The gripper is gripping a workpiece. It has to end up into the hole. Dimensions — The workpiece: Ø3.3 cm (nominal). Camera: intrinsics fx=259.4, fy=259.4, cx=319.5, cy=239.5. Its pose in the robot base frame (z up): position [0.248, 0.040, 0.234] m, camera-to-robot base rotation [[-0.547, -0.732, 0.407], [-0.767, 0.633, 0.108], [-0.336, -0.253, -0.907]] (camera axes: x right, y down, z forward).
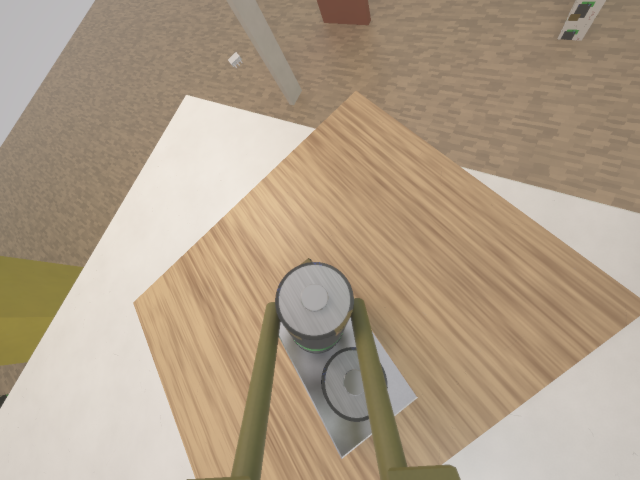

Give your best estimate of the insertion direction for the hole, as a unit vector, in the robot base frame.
[0.01, 0.39, -0.92]
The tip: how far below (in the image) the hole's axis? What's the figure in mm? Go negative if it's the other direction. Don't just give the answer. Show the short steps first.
Tip at (316, 324), hole at (316, 324)
Gap along the axis ≈ 0.2 mm
Pushed straight in, it lands at (316, 324)
Its miss has a component of 0.2 px toward the bottom of the picture
Scale that way ≈ 1.65 px/mm
Offset = 0.2 / 1.65 = 0.1 mm
So: 0.1
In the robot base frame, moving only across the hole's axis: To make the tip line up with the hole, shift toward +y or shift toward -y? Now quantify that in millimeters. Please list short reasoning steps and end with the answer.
Move to the right ≈ 0.0 mm, along [-0.55, -0.77, -0.33]
Move toward the bottom of the picture ≈ -0.1 mm, along [-0.84, 0.51, 0.20]
y: 0.0 × -0.77 + -0.1 × 0.51 = -0.1 mm
So: 0.1 mm -y
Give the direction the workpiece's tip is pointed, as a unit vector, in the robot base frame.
[0.01, 0.39, -0.92]
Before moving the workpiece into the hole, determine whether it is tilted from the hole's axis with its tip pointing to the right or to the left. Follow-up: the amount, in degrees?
0 degrees
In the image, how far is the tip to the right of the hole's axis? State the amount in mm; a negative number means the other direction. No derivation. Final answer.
0.0
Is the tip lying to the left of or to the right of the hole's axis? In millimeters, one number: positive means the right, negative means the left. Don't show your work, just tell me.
0.0
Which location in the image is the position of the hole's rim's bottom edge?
(316, 353)
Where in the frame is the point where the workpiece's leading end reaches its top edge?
(316, 298)
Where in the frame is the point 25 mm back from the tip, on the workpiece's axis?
(316, 315)
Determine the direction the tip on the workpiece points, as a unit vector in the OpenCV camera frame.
[0.00, 0.47, 0.88]
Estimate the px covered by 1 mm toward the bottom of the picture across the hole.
1.7
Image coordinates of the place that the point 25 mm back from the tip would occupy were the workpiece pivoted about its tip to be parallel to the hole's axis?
(315, 315)
